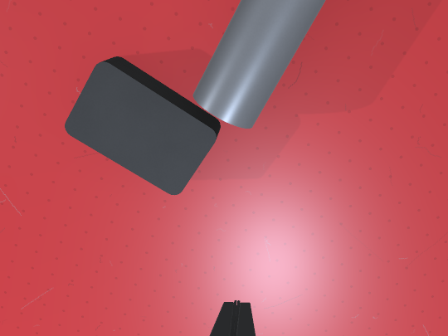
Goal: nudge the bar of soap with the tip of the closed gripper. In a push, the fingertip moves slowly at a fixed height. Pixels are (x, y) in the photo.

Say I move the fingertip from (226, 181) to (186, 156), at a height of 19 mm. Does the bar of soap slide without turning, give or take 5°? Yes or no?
Yes

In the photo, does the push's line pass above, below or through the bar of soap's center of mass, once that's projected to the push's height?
Through it

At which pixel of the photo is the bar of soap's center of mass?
(146, 126)

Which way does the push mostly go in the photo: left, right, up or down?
left
